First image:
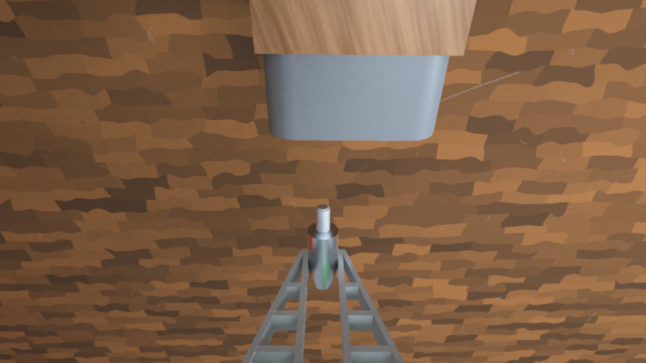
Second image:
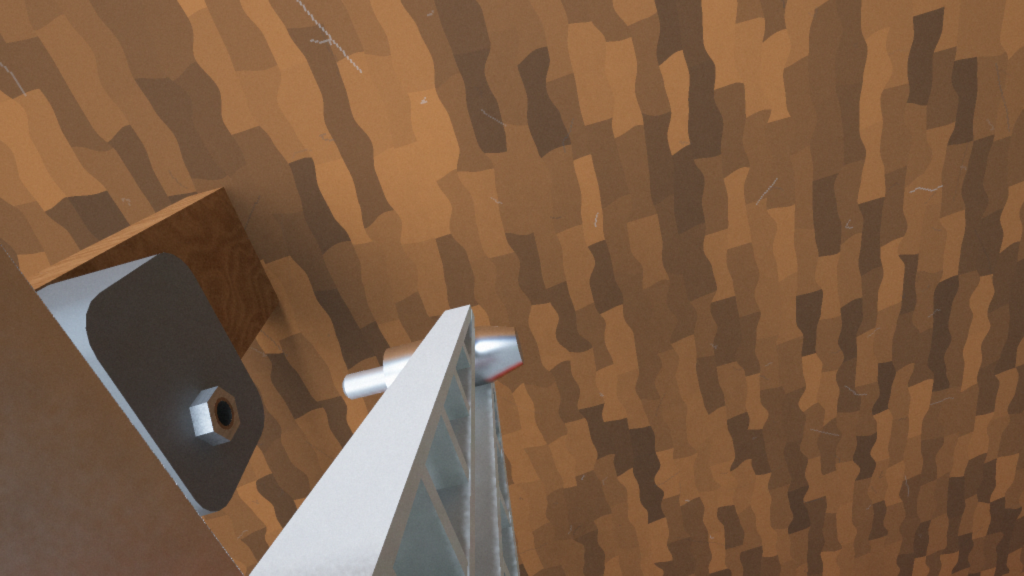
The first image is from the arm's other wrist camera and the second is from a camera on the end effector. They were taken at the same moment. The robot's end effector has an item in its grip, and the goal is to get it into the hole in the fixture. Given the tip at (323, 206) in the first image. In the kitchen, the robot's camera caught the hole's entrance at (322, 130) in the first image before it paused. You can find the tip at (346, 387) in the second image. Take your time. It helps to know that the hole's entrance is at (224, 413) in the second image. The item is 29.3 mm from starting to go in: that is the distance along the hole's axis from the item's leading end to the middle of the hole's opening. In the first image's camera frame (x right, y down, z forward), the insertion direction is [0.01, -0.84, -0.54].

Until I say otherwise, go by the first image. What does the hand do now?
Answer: Tilt the item's tail end 6° to the far side, pivoting on its tip. Shift the item 5 mm to the far side. Then guide it straight in.
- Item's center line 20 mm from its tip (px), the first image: (323, 248)
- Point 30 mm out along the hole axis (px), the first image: (321, 199)
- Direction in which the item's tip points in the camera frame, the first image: [0.00, -0.90, -0.44]
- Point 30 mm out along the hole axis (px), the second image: (353, 375)
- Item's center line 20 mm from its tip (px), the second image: (434, 366)
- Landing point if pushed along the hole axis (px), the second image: (214, 426)
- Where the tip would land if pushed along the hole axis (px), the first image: (323, 136)
